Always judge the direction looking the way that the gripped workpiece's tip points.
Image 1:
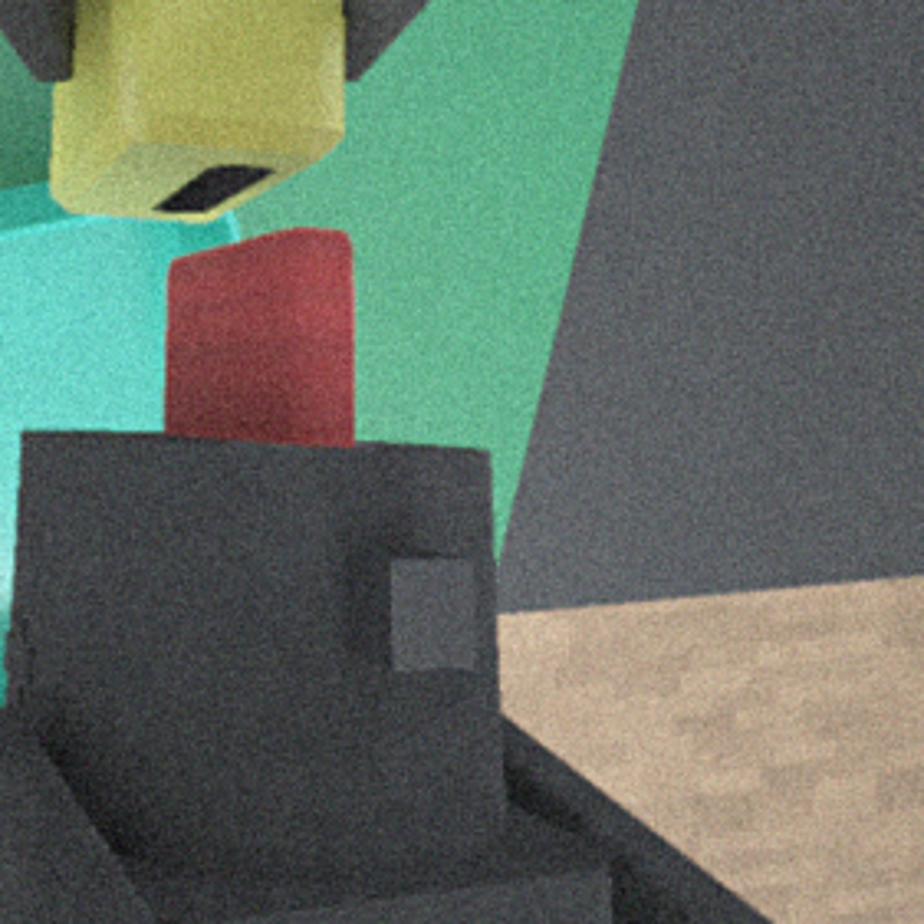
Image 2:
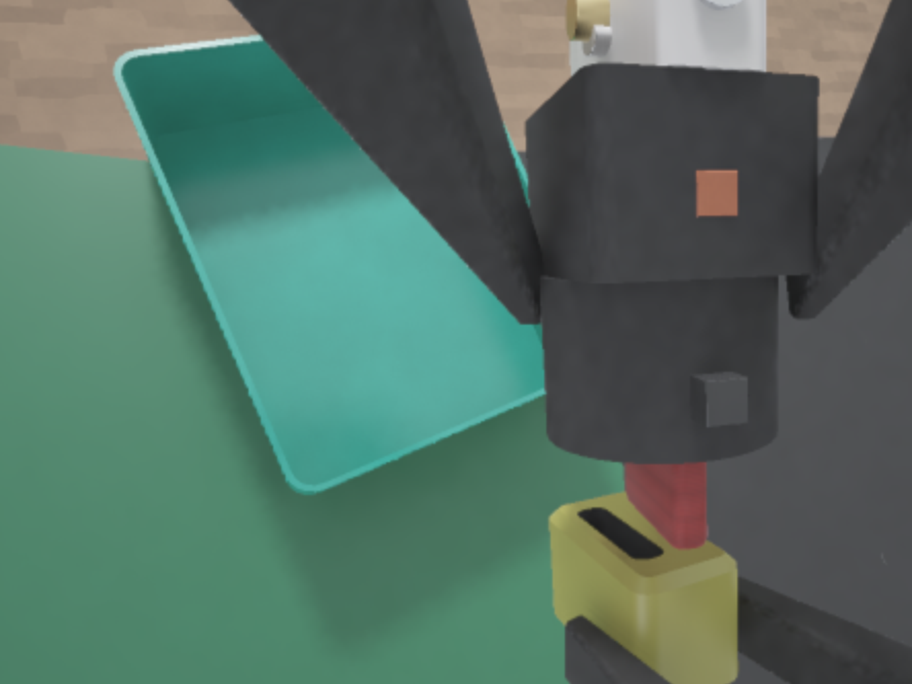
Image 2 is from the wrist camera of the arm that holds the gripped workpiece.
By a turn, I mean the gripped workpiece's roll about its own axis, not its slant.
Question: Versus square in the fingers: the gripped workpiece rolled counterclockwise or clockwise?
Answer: counterclockwise
